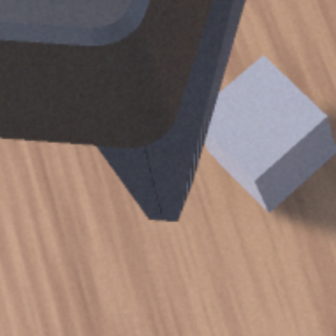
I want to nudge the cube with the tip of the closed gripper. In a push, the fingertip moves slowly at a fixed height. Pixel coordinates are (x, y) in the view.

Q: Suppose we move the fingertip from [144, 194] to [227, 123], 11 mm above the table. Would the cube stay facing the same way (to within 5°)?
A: No.
